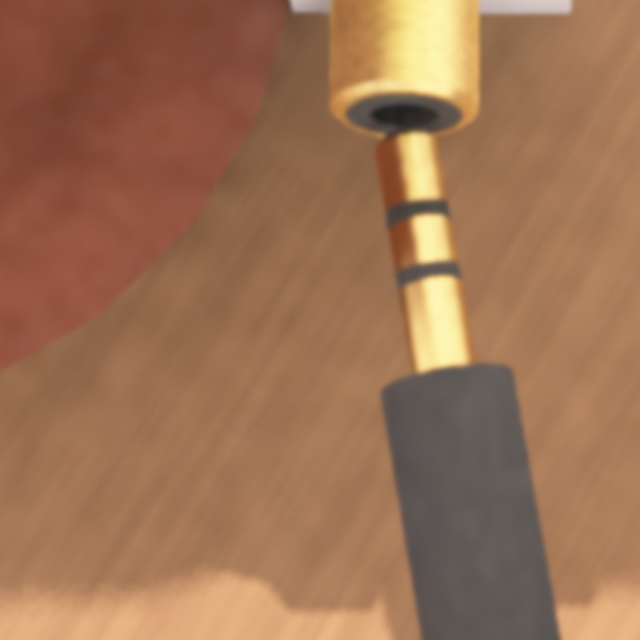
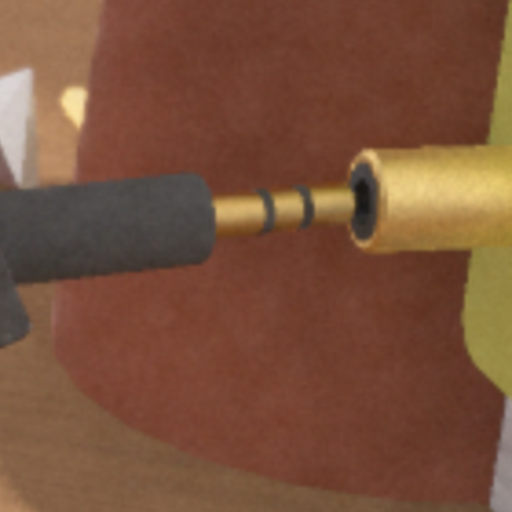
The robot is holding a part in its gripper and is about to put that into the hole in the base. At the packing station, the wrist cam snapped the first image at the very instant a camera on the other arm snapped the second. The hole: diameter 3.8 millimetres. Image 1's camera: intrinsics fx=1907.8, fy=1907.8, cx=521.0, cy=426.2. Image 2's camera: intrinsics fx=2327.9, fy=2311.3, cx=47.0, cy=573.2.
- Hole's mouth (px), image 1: (404,114)
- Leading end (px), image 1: (404,137)
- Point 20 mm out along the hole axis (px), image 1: (402,472)
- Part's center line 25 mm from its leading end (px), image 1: (481,583)
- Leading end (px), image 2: (347,202)
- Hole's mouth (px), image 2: (362,201)
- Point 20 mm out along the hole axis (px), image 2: (125,211)
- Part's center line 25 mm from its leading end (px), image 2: (66,232)
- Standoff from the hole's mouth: 1 mm
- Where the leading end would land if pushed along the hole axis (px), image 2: (362,201)
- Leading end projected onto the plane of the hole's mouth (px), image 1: (404,114)
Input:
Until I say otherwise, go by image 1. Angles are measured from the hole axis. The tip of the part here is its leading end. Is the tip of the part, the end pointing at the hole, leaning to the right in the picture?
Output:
No
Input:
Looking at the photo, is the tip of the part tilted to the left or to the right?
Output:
To the left.
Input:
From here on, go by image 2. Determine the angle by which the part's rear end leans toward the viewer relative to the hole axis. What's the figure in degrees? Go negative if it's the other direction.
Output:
9
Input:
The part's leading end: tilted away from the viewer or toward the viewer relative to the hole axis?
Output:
Away
